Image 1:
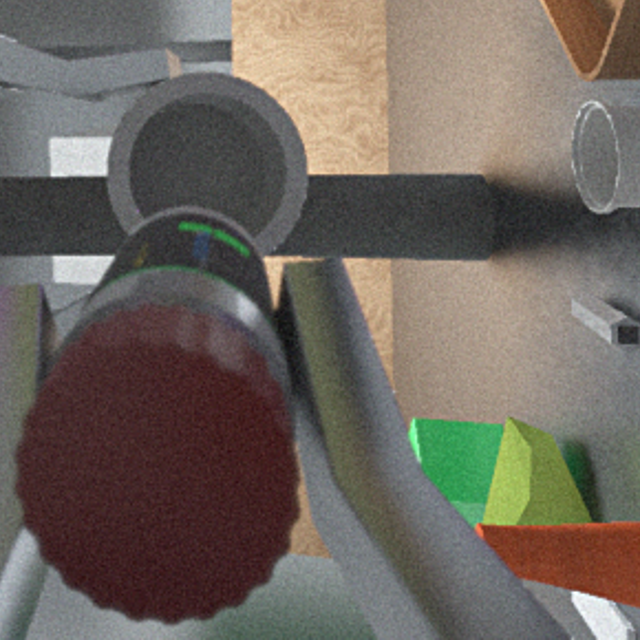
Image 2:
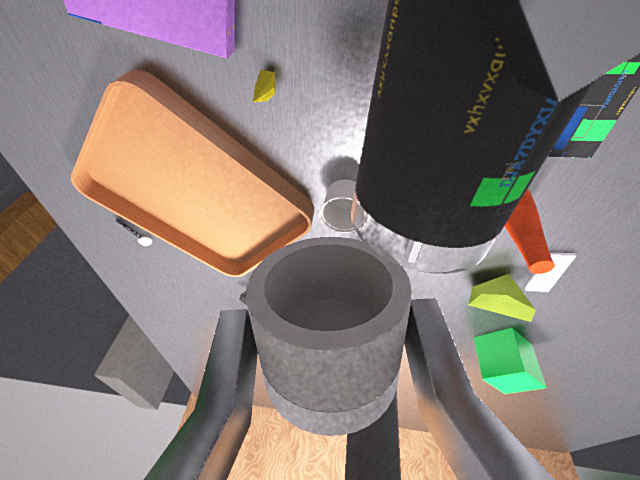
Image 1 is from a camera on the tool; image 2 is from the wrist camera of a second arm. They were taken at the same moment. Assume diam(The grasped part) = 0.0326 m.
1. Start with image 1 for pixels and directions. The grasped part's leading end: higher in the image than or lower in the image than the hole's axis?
Lower

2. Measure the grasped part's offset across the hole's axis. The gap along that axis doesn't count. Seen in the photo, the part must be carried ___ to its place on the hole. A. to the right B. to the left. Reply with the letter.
A

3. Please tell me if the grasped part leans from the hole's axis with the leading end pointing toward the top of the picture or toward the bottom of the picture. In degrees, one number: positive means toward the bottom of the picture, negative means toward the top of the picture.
-8

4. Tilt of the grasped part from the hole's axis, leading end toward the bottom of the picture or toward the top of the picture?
Up

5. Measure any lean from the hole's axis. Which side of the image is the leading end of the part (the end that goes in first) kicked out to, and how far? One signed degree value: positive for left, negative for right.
-9°
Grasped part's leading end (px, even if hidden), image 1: (190, 280)
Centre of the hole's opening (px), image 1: (207, 171)
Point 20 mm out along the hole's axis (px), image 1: (218, 171)
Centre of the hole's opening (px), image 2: (327, 280)
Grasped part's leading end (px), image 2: (415, 227)
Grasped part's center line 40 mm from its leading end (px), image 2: (486, 39)
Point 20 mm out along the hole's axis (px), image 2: (326, 226)
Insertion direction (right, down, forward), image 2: [0.04, 0.84, 0.54]
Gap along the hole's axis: 24.8 mm
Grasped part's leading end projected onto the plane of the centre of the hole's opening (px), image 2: (405, 301)
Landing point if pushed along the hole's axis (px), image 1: (180, 265)
